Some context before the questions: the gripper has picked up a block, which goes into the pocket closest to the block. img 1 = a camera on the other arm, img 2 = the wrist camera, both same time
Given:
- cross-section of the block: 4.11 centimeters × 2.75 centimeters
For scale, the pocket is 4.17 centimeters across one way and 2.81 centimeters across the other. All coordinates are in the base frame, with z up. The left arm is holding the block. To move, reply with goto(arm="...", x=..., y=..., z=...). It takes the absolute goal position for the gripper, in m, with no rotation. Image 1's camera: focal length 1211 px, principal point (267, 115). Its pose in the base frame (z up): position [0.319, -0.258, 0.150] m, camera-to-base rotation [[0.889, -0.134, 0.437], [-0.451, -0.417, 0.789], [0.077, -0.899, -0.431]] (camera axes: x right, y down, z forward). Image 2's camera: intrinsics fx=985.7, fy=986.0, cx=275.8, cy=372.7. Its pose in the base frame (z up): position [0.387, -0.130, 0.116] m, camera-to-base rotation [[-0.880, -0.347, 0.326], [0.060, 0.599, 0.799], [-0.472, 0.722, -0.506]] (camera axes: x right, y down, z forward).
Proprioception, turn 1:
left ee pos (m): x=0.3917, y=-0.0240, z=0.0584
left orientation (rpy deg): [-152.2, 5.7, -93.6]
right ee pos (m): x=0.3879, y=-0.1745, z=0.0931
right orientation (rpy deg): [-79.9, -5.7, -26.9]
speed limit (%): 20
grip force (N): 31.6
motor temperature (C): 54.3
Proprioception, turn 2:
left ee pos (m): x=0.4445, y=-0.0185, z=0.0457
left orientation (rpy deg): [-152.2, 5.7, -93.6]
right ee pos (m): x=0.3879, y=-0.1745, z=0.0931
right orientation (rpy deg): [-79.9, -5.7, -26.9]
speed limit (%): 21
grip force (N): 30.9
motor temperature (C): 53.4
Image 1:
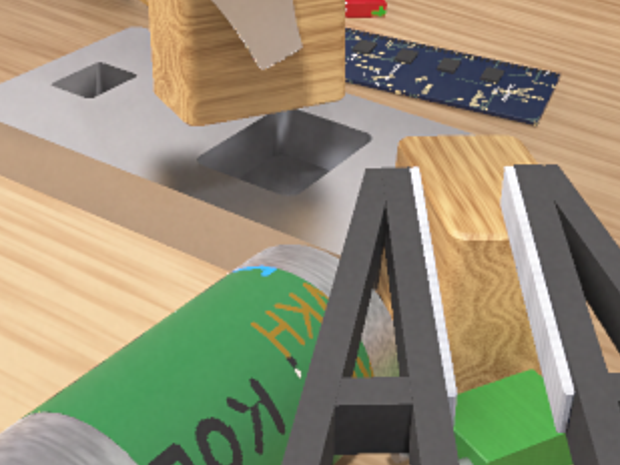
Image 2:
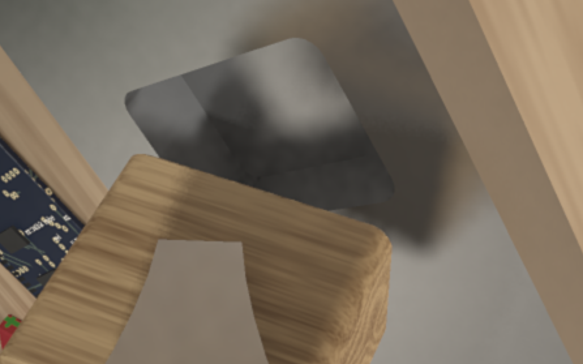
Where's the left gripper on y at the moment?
-0.0185 m

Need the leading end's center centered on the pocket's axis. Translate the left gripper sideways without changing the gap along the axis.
goto(arm="left", x=0.4521, y=-0.0262, z=0.0457)

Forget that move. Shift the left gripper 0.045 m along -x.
goto(arm="left", x=0.3995, y=-0.0185, z=0.0457)

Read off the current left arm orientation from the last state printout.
[-152.2, 5.7, -93.6]
